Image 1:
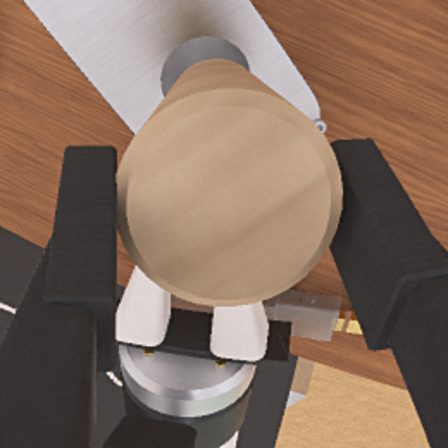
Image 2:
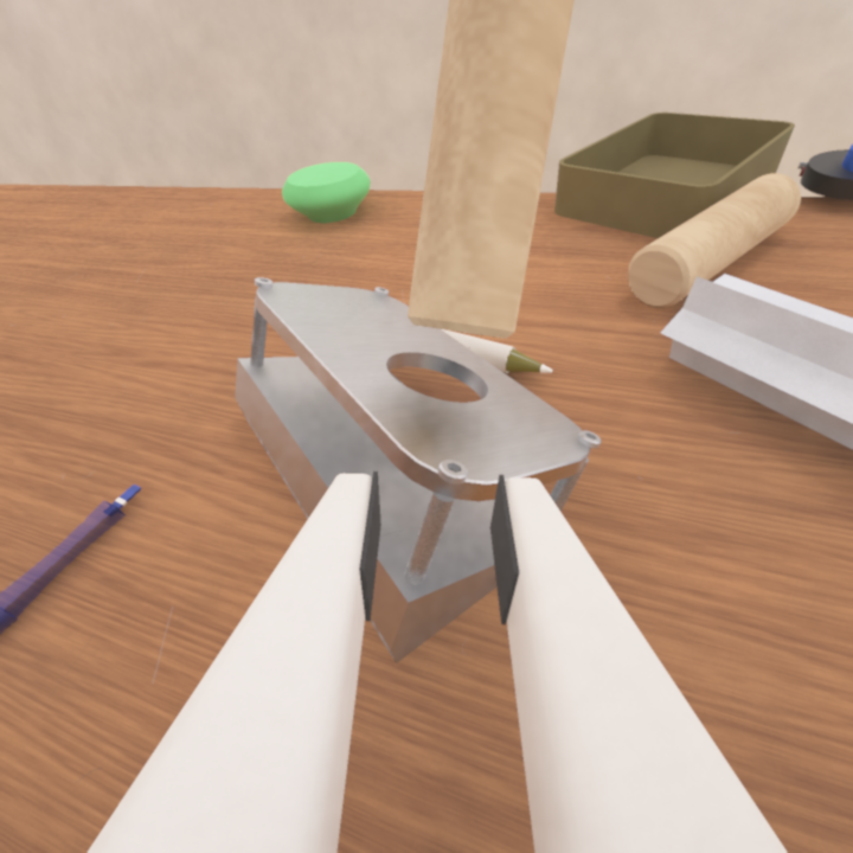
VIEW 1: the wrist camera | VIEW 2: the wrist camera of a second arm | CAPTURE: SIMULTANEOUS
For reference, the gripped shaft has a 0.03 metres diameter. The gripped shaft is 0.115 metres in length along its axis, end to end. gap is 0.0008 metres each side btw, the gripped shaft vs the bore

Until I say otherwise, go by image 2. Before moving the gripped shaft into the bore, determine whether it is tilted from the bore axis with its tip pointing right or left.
Right

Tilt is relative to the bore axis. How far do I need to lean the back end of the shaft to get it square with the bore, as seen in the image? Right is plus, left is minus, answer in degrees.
9°

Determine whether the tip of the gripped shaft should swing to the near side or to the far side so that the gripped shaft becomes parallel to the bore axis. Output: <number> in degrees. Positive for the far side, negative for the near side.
17

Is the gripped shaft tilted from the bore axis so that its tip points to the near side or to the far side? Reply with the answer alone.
Near side

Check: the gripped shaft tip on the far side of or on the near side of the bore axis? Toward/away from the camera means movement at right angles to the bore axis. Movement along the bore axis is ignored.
Near side

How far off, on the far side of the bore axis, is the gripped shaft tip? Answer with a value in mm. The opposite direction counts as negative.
-2
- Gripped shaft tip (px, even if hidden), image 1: (216, 104)
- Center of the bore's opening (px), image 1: (206, 79)
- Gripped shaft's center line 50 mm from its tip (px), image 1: (219, 128)
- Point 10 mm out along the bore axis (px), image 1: (209, 91)
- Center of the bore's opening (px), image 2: (437, 375)
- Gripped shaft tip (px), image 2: (459, 331)
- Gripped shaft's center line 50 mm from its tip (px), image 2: (490, 135)
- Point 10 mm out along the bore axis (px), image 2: (447, 344)
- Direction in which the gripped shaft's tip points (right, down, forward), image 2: [-0.14, 0.97, 0.20]
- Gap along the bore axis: 15 mm
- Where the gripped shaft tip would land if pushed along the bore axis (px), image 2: (444, 380)
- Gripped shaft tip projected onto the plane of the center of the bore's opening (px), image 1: (211, 86)
